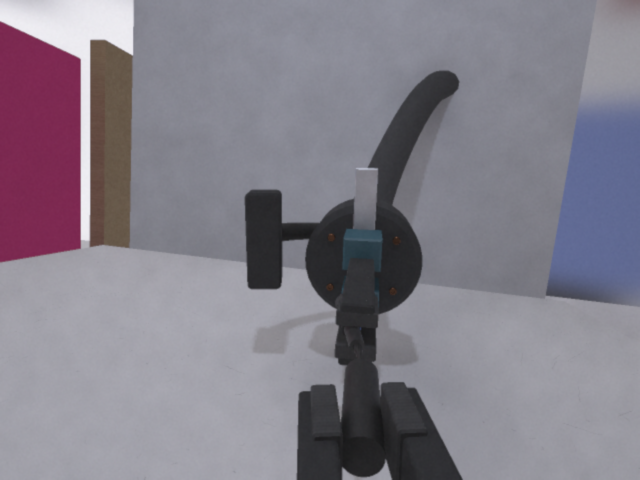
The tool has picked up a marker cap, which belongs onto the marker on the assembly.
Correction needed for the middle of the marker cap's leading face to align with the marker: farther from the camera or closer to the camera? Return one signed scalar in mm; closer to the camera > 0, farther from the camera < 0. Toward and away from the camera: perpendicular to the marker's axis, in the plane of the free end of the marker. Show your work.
Leading end at (361, 373), marker at (361, 360)
Gap along the axis ≈ 9.7 mm
Pushed straight on, it lands at (356, 357)
Its miss has a component of 4.3 px closer to the camera
Scale that way ≈ 2.67 px/mm
Offset = 4.3 / 2.67 = 1.6 mm
Final answer: -1.6

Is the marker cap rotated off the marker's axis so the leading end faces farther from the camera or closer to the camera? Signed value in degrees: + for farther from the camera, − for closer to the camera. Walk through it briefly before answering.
Leading end at (361, 373)
30 mm back along its center line: (361, 444)
If it were straight, that would be at (381, 445)
The difference has a component of 5.2 px closer to the camera
At about 3.71 px/mm, that's 5.2 / 3.71 = 1.4 mm
Its tail end leans asin(1.4 / 30) = 3° that way, so its leading end points farther from the camera
Final answer: 3

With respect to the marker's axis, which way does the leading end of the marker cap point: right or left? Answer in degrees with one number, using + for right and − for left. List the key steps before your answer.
Leading end at (361, 373)
30 mm back along its center line: (361, 444)
If it were straight, that would be at (381, 445)
The difference has a component of 19.1 px left
At about 4.29 px/mm, that's 19.1 / 4.29 = 4.5 mm
Its tail end leans asin(4.5 / 30) = 9° that way, so its leading end points right
Final answer: 9
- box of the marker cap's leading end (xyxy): [344, 358, 378, 388]
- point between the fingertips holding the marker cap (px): (357, 410)
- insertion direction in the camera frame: [-0.05, -0.19, 0.98]
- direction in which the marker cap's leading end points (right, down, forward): [0.11, -0.19, 0.98]
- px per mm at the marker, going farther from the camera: 2.7
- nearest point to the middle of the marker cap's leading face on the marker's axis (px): (366, 376)
